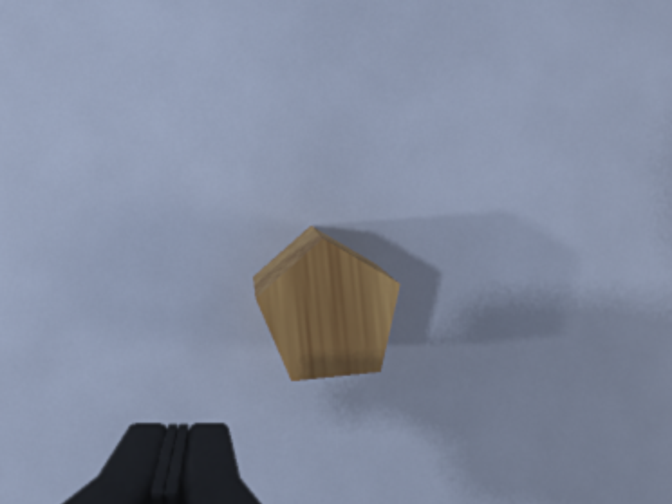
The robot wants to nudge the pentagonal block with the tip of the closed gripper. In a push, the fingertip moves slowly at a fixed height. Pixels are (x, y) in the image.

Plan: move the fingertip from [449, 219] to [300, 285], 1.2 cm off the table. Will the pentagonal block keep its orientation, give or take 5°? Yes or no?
No
